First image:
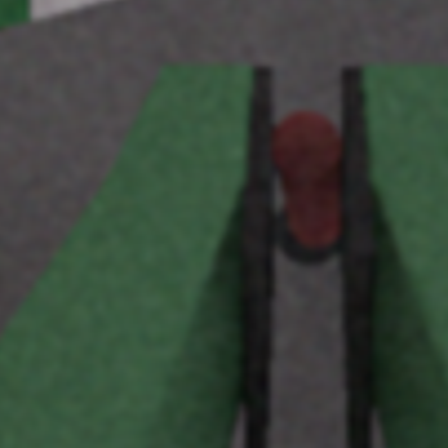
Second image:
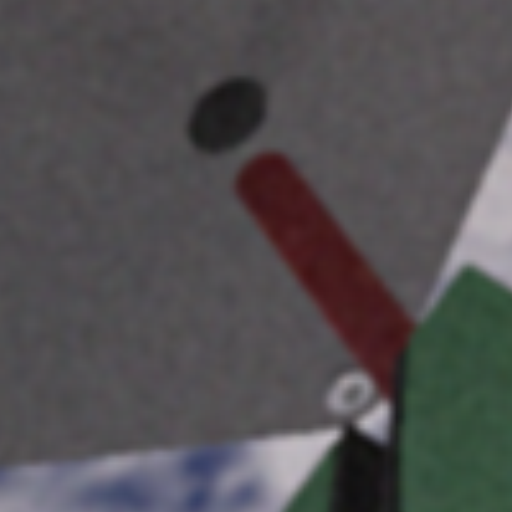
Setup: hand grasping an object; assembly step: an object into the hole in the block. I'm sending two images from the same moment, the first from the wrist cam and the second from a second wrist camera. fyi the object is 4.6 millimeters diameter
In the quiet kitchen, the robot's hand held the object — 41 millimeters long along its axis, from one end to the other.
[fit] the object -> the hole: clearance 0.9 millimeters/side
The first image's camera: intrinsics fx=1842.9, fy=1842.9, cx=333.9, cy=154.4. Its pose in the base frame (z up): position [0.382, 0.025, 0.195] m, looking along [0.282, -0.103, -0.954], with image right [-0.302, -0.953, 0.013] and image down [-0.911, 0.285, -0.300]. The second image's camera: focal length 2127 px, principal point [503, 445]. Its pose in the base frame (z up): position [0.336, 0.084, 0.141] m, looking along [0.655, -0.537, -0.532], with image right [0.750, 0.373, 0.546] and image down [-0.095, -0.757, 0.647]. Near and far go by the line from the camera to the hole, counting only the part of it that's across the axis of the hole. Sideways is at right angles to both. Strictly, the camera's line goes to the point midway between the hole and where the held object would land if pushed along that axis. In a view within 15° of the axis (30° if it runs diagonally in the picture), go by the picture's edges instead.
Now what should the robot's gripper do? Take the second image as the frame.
Swing the object's rear end 2.1 degrees to the right and 8.3 degrees away from the viewer, pivoting on its leading end. Shift the object 1.0 mm to the right and 0.9 mm away from the viewer. Then guide it straight in.
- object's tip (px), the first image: [316, 220]
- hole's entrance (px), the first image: [309, 229]
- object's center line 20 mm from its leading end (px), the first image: [311, 189]
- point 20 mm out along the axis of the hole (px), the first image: [309, 164]
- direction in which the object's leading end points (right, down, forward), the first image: [0.01, 0.16, 0.99]
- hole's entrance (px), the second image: [230, 116]
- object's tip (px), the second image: [264, 179]
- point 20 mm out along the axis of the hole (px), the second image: [371, 284]
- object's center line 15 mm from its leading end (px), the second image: [353, 298]
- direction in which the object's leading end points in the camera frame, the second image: [-0.46, -0.60, 0.65]
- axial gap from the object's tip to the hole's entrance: 7.5 mm
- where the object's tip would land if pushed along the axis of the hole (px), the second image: [213, 118]
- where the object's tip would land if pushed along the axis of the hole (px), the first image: [315, 242]
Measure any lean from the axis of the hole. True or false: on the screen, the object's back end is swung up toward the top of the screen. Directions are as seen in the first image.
False
